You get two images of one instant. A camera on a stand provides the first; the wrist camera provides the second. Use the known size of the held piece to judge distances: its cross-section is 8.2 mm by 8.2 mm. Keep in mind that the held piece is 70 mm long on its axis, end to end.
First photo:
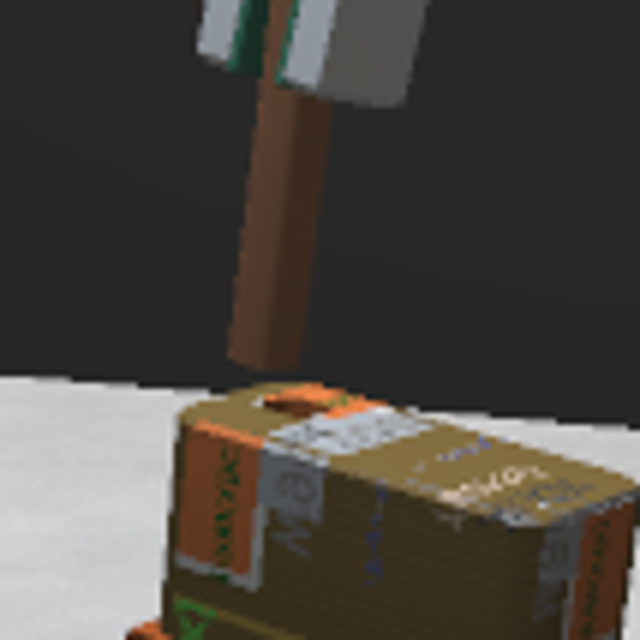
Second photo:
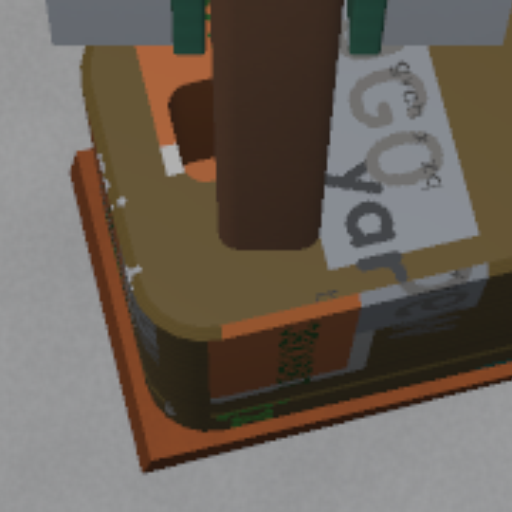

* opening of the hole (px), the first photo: (296, 407)
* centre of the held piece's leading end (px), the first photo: (263, 362)
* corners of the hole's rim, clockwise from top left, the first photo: (252, 405), (289, 395), (338, 409), (302, 420)
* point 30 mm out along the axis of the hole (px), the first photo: (316, 204)
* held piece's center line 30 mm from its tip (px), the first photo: (289, 152)
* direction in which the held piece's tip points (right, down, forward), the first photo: [-0.11, 0.92, 0.38]
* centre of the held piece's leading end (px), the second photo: (269, 201)
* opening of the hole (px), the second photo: (226, 125)
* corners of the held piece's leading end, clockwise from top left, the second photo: (218, 154), (319, 153), (320, 249), (217, 249)
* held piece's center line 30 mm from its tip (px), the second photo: (274, 17)
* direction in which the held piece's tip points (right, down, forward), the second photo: [0.01, 0.21, 0.98]
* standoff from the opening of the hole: 8.8 mm
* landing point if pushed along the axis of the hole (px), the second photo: (266, 238)
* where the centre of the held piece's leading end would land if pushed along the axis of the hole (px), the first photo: (257, 421)

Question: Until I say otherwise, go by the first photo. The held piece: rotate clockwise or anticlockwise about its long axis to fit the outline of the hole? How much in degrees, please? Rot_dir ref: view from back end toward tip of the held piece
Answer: anticlockwise, 14°

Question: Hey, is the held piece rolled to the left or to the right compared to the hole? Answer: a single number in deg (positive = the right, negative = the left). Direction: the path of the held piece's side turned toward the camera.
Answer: -14

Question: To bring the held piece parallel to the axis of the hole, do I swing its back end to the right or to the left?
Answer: left

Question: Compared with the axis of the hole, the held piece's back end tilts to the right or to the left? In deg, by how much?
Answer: right, 2°

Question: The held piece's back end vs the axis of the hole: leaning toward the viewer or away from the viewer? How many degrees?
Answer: away, 2°

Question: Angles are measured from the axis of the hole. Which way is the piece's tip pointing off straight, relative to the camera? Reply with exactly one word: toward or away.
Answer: toward

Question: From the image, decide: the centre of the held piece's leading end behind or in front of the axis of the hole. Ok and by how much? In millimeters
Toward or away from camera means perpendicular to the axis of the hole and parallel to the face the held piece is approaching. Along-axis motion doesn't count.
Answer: in front, 9.2 mm

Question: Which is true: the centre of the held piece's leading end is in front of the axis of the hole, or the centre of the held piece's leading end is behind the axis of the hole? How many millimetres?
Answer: in front, 9.2 mm
